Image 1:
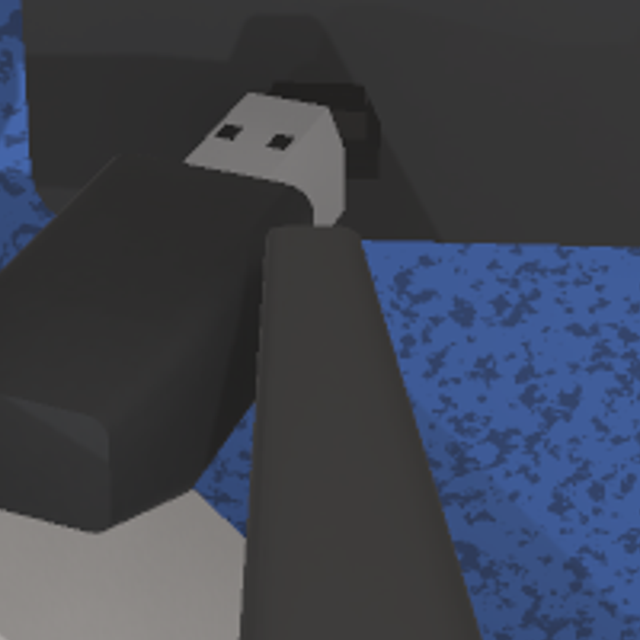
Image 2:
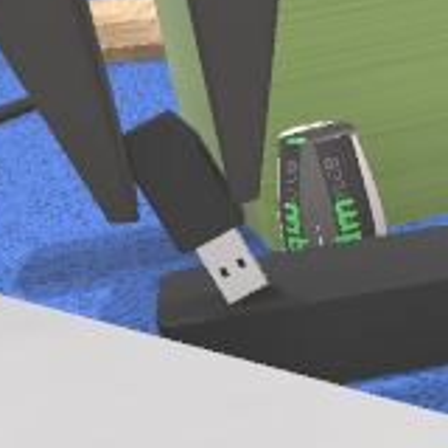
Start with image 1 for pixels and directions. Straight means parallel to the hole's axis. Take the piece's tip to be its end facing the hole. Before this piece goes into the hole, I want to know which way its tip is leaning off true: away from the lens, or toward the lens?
Away from the lens

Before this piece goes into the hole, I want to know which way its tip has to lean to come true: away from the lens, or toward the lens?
Toward the lens

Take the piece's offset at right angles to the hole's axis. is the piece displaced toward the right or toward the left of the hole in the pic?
toward the left

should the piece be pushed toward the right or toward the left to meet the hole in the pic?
toward the right

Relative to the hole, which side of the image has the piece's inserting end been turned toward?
Right

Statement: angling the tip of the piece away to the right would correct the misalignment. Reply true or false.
false

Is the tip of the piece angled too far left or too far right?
Too far right
